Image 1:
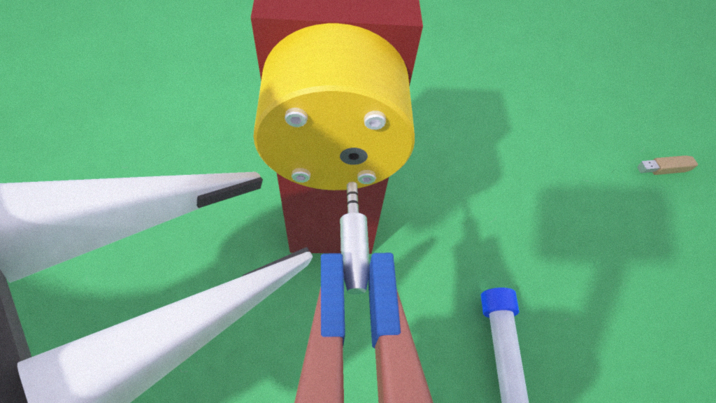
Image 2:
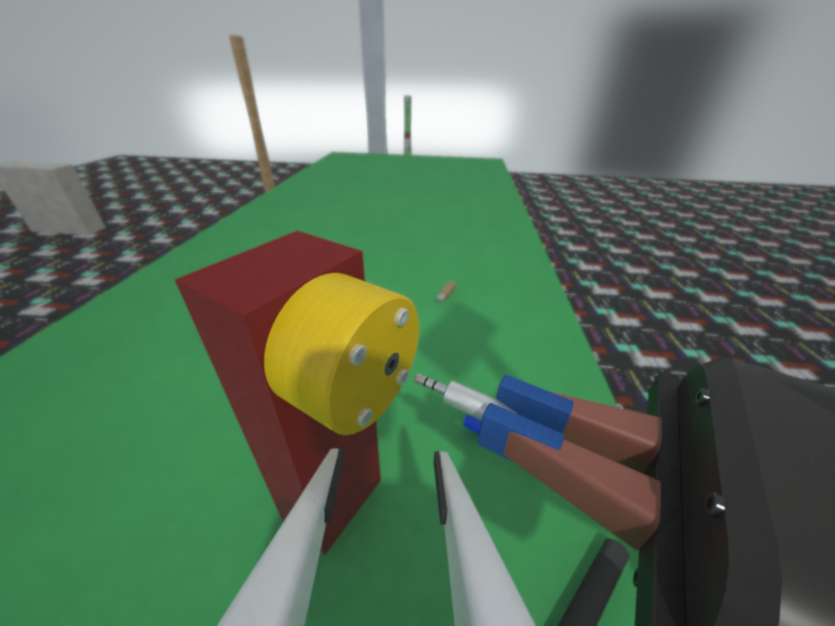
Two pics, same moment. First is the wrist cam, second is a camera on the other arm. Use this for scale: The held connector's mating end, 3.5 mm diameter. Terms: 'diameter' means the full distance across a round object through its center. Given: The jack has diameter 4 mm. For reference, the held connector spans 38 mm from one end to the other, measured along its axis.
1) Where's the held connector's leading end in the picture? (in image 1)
[351, 183]
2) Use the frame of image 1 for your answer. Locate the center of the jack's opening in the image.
[353, 156]
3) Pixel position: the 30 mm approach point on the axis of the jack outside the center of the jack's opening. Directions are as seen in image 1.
[354, 231]
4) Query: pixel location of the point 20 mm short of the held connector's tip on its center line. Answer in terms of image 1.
[354, 236]
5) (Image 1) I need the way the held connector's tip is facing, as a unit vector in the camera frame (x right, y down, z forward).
[-0.04, -0.85, 0.53]
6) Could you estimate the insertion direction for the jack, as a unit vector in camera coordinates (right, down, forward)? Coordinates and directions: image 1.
[-0.01, -0.85, 0.52]
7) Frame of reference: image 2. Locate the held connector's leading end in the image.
[415, 377]
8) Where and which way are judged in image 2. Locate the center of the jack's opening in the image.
[392, 364]
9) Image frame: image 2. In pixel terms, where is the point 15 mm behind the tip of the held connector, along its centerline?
[451, 393]
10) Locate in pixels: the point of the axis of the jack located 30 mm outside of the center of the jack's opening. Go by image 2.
[460, 396]
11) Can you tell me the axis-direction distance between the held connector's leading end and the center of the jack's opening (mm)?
11.6
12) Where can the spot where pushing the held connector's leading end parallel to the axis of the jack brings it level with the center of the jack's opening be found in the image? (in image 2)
[391, 365]
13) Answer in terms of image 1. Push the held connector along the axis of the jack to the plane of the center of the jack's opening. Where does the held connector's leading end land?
[351, 156]
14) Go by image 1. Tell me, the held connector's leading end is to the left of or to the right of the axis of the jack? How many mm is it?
0.7 mm left
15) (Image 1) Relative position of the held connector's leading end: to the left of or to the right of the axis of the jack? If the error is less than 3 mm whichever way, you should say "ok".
ok
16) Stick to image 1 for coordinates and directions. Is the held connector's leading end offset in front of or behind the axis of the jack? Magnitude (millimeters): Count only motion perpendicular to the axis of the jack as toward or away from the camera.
0.1 mm behind
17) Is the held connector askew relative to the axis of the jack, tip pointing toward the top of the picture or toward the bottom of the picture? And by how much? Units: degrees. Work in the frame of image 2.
1° down
